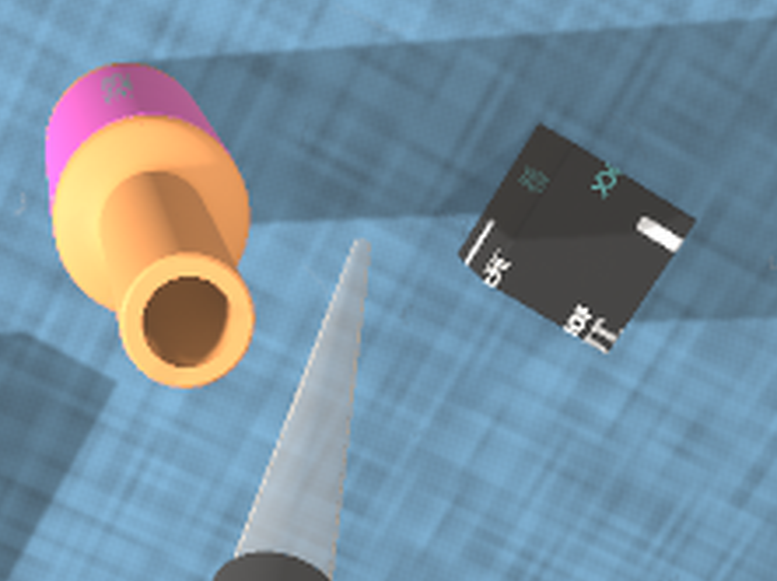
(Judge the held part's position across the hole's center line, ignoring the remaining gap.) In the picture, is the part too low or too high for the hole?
It's too high in the picture.
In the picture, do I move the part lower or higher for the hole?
Move it lower in the picture.
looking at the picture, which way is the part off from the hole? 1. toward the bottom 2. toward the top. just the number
2
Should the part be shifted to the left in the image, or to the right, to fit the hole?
It should be shifted to the left.
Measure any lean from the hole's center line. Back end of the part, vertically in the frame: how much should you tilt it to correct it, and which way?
22°, up
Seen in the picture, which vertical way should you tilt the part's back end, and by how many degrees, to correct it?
Up, 22°
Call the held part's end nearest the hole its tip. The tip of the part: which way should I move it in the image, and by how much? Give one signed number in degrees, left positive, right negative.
16°
